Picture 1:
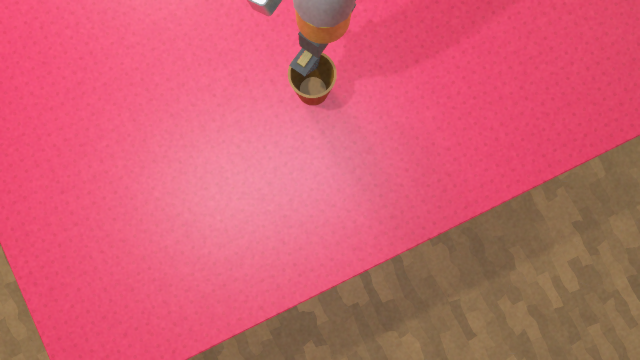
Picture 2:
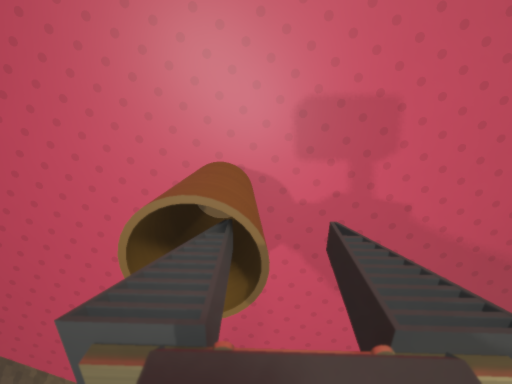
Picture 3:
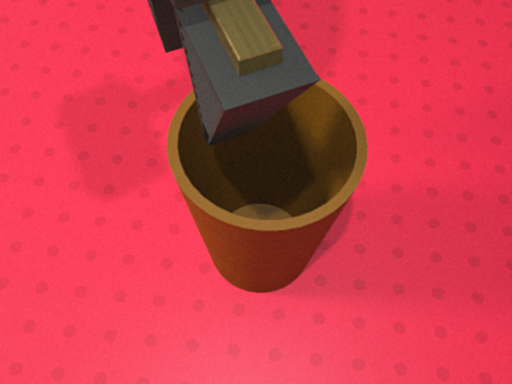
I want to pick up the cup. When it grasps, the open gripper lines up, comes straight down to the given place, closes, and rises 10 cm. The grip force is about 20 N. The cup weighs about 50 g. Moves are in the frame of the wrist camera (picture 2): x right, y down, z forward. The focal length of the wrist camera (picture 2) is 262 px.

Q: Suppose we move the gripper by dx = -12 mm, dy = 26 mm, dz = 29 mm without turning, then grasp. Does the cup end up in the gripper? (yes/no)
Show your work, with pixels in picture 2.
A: Open fingertips: (216, 270) and (292, 272)
Their height above the table: 56 mm
Way in: a finger hits the cup at (200, 320).
Answer: no

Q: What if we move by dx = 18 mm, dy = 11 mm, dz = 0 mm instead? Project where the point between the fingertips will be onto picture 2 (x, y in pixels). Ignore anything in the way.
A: (318, 257)

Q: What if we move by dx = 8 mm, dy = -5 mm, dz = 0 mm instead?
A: (298, 224)
